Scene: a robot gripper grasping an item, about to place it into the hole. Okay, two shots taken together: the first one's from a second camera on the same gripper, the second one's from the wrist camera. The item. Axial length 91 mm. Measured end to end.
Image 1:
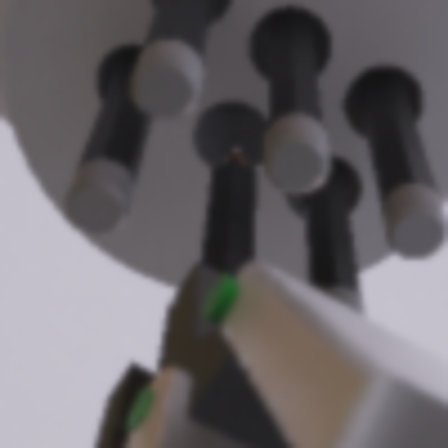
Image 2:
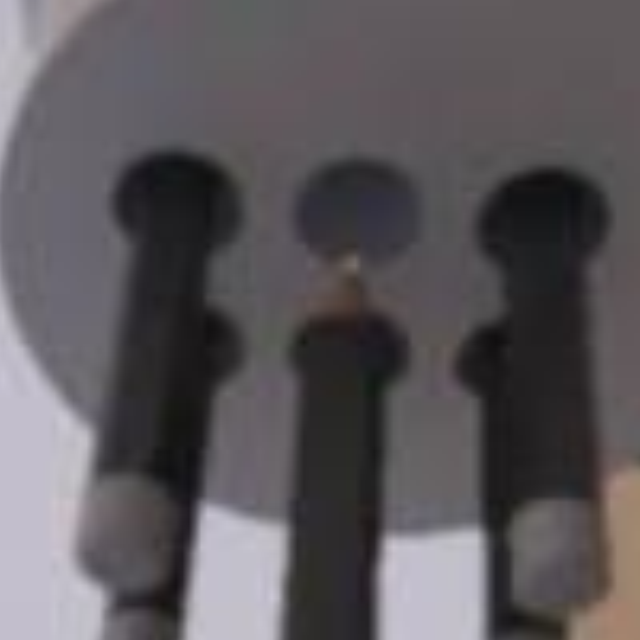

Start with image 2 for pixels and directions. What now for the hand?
It's lined up and straight, so slide it straight in.
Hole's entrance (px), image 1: (232, 138)
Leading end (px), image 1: (236, 152)
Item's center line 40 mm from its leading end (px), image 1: (229, 250)
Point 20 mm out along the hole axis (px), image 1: (229, 180)
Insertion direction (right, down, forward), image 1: [0.00, -0.52, 0.85]
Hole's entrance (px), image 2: (359, 216)
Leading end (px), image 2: (350, 259)
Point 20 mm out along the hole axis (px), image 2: (353, 331)
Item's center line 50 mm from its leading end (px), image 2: (331, 595)
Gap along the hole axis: 7.1 mm
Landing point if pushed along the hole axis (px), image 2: (353, 220)
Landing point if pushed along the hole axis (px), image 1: (237, 137)
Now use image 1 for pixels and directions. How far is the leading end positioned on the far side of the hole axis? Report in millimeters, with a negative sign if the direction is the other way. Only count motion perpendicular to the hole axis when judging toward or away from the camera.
-0.2
